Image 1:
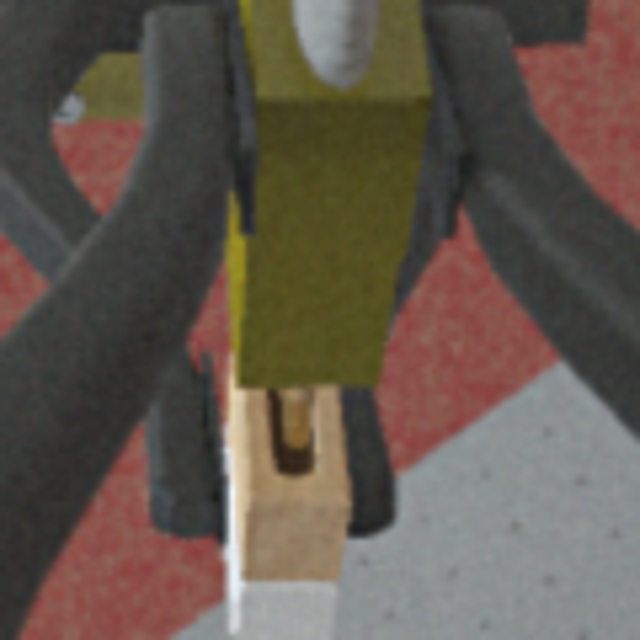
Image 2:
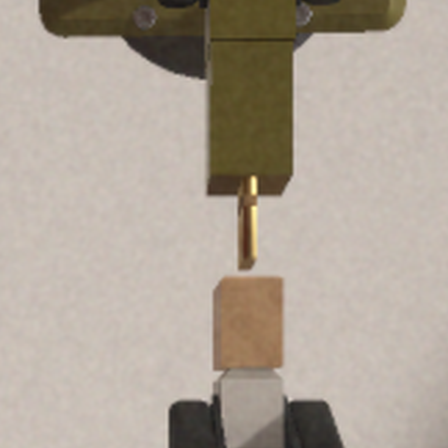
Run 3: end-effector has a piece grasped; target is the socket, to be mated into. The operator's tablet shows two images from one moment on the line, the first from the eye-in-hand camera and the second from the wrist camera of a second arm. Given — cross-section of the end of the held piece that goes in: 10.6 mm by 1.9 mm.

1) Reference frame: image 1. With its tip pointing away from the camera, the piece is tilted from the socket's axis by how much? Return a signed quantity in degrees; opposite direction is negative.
3
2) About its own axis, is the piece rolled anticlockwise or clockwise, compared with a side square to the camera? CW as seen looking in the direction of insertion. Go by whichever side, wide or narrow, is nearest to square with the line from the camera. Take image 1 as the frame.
anticlockwise
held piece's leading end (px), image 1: (292, 393)
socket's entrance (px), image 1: (291, 412)
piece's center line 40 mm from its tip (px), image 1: (329, 61)
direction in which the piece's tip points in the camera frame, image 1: [0.04, 0.64, 0.77]
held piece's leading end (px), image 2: (246, 265)
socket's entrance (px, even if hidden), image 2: (246, 282)
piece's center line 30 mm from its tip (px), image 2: (248, 42)
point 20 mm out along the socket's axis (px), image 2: (247, 132)
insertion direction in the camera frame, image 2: [0.00, 1.00, 0.06]
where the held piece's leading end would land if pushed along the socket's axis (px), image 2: (246, 282)
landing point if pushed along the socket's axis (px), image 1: (290, 410)
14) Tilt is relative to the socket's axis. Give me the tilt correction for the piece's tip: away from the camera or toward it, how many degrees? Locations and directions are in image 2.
Away from the camera, 3°
